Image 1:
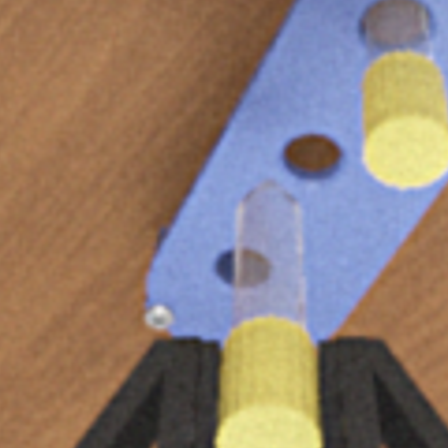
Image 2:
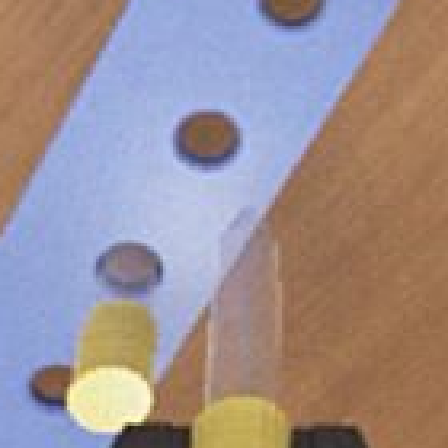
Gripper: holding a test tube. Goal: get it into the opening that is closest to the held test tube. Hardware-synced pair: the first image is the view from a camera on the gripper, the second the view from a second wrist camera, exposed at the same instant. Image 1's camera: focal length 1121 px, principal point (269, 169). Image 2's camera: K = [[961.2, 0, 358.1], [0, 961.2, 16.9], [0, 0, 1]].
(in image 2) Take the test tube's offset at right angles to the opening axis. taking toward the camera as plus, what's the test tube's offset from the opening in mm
-5.5 mm

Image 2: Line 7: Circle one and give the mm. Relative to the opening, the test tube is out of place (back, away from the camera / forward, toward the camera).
Back, away from the camera, 5.5 mm

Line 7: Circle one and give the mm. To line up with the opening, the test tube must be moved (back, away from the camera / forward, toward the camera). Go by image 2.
Forward, toward the camera, 5.5 mm

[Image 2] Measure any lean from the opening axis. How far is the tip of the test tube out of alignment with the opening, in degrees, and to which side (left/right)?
3 degrees, right

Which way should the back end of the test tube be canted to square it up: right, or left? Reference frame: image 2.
It should be canted right.

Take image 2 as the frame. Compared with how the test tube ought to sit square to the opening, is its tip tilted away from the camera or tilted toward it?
Toward it

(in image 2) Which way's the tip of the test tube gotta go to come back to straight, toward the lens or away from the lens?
Away

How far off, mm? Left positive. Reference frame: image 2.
-6.0 mm

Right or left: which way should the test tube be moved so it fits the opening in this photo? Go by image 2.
left

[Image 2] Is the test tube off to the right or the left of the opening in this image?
The right
